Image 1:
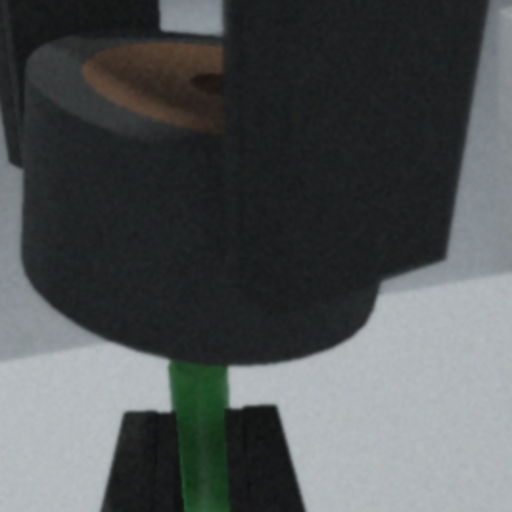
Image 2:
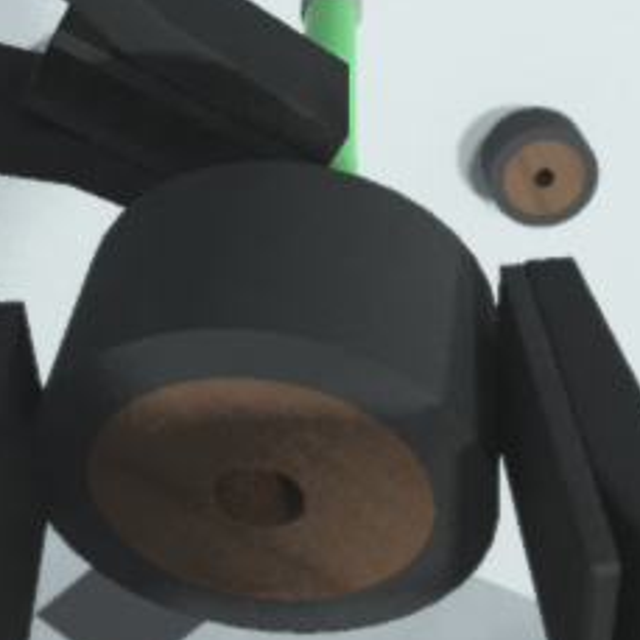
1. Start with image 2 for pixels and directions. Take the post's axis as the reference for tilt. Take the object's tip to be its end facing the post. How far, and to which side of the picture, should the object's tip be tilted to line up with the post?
4.5° to the left
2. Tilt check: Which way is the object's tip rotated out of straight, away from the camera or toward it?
The tip is rotated 9.8° toward the camera.
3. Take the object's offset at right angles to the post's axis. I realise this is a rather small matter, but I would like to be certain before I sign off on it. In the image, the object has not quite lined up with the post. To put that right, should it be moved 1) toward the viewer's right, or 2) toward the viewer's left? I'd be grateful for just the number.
1
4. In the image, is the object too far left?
Yes
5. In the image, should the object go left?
No
